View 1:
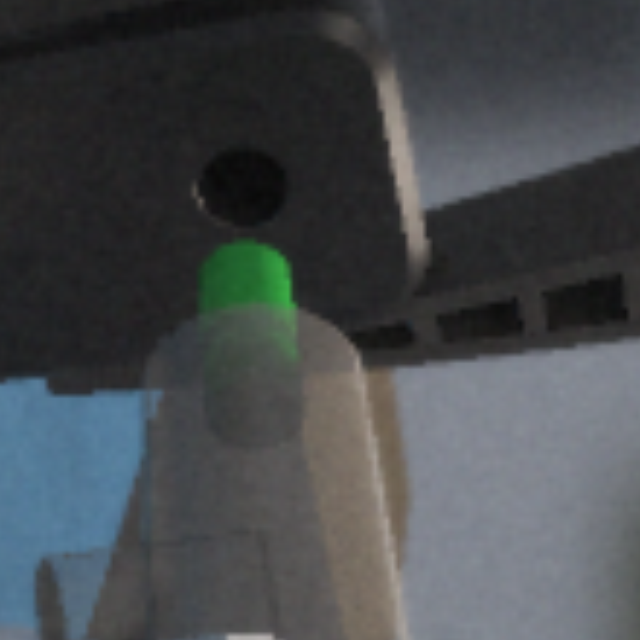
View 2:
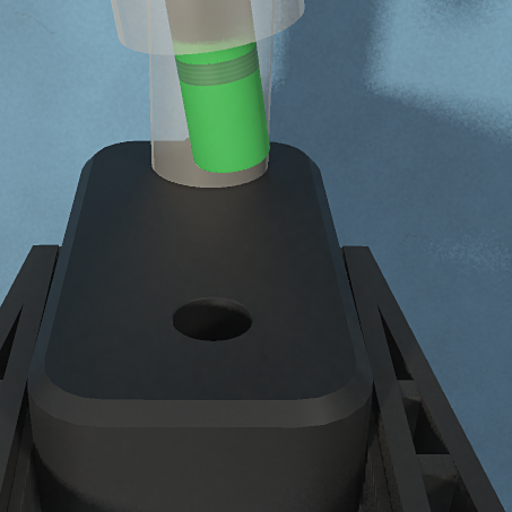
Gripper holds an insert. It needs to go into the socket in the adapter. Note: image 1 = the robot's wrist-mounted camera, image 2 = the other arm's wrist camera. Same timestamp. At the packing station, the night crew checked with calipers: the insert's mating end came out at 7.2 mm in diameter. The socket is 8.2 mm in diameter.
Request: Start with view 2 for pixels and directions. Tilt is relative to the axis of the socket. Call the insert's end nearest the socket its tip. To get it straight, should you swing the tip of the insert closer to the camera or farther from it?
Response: closer
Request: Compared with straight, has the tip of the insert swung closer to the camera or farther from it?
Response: farther
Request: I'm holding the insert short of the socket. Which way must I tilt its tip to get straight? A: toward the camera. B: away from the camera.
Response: A
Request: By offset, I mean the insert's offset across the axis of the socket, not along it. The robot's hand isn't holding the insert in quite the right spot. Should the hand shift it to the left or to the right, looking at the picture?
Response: It should shift it to the left.
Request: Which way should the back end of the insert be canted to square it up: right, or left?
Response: It should be canted right.
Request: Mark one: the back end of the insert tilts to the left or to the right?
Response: left
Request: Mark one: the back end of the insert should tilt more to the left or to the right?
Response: right
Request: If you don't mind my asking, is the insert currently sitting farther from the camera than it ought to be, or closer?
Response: closer
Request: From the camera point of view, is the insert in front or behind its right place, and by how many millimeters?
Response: In front, 0.8 mm
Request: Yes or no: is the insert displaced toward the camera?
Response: Yes
